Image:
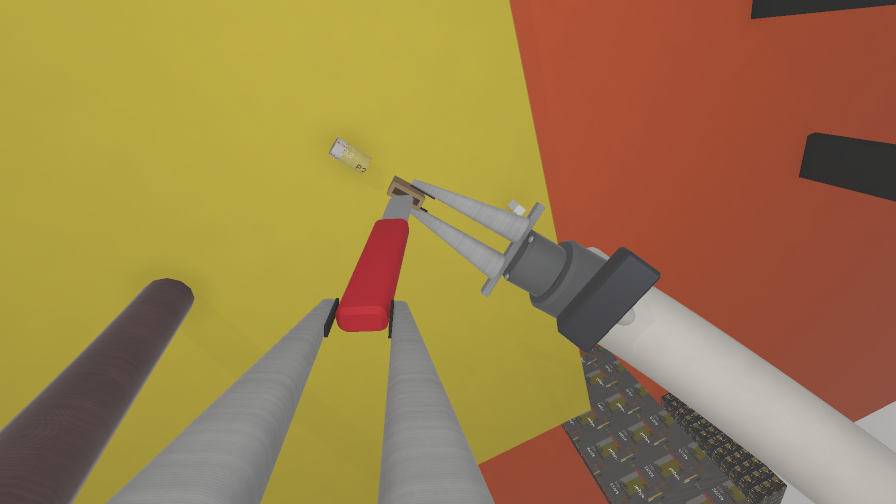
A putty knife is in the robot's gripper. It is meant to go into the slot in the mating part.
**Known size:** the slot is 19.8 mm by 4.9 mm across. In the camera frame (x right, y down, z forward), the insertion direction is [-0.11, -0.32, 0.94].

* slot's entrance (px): [406, 196]
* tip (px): [402, 195]
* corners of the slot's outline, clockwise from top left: [395, 186], [420, 200], [416, 206], [391, 192]
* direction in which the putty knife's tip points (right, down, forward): [0.00, -0.48, 0.88]
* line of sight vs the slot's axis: 10.0°
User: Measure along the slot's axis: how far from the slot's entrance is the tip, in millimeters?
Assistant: Unclear when looking along the axis: probably 0 to 8 mm. A look from the side would help.
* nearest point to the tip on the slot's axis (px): [406, 197]
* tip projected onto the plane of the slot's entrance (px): [402, 195]
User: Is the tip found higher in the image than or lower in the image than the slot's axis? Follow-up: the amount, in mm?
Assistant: higher, 1.0 mm
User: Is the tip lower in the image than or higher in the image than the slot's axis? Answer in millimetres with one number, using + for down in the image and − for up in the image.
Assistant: -1.0
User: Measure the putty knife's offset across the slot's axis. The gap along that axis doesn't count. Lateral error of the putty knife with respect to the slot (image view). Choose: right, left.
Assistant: Left
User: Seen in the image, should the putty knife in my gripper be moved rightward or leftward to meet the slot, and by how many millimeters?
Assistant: Rightward, 2.2 mm
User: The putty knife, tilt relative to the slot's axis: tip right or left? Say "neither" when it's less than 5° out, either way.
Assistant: right
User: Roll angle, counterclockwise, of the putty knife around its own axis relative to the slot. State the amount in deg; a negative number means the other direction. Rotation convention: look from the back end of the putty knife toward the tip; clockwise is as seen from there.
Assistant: +33.3
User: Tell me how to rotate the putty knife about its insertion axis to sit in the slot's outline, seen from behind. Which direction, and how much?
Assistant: Clockwise, 33.3 degrees
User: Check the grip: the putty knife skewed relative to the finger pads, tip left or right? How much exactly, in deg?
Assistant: right, 5.3°
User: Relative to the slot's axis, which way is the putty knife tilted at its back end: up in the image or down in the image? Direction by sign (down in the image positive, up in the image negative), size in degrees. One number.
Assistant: +10.1
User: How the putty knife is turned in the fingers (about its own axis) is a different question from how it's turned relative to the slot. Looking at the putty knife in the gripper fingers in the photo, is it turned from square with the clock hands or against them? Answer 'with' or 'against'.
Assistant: against
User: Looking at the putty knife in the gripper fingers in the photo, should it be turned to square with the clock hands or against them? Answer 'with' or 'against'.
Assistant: with
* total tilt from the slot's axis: 11.8°
